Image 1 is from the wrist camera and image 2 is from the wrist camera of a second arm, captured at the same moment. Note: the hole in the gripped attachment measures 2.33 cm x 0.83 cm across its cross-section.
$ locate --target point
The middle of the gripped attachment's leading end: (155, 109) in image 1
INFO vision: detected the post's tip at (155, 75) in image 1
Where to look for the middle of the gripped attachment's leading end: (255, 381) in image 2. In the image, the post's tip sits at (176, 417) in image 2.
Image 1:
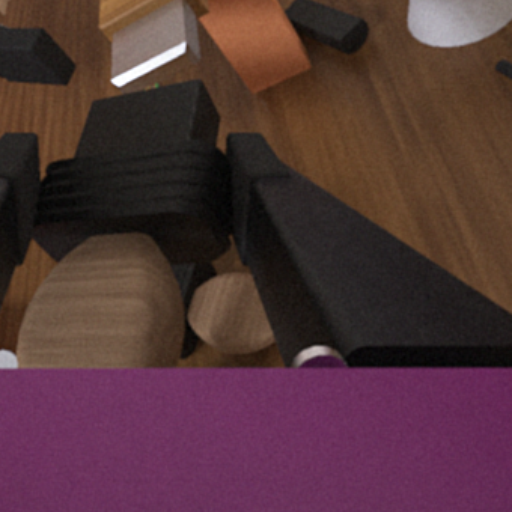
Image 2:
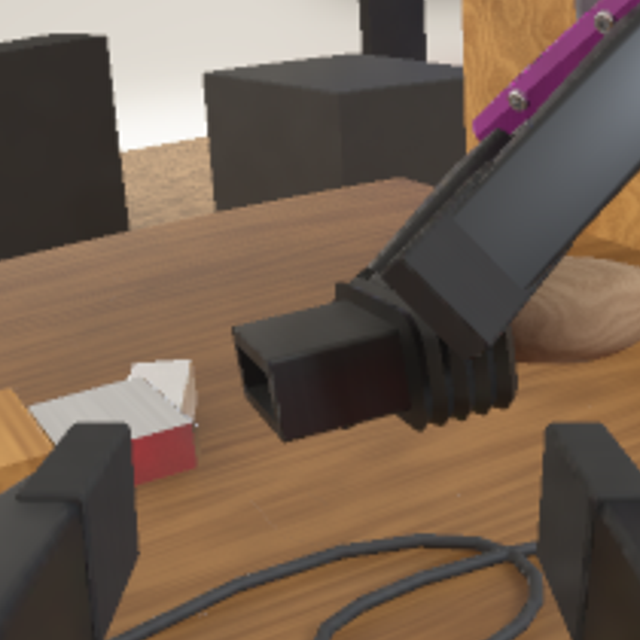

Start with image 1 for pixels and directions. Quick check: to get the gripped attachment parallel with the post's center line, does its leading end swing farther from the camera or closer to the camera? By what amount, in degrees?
farther, 2.3°
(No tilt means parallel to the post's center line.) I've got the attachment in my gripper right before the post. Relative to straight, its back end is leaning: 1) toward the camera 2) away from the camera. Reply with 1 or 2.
2
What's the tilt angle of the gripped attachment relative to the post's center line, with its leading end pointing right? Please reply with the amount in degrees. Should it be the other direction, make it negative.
11.8
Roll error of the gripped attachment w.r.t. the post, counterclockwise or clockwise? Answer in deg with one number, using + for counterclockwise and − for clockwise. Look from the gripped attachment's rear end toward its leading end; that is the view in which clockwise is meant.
-8.1
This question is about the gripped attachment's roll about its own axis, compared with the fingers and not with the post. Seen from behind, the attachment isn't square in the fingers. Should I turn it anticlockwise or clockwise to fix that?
clockwise
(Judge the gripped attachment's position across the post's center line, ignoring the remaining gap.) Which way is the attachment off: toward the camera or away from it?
Toward the camera, 2.2 mm.
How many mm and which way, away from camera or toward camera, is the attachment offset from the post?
2.2 mm toward the camera.
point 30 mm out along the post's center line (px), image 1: (158, 163)
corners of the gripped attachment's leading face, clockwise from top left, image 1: (90, 100), (201, 77), (222, 118), (116, 136)
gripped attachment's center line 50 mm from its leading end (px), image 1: (108, 298)
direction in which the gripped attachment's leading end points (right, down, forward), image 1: [0.20, -0.78, 0.59]
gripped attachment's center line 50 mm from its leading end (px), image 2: (528, 315)
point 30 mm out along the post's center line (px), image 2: (339, 372)
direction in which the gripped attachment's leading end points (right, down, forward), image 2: [-0.94, 0.26, -0.21]
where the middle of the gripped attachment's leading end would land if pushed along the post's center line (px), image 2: (172, 404)
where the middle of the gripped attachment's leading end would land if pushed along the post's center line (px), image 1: (154, 68)
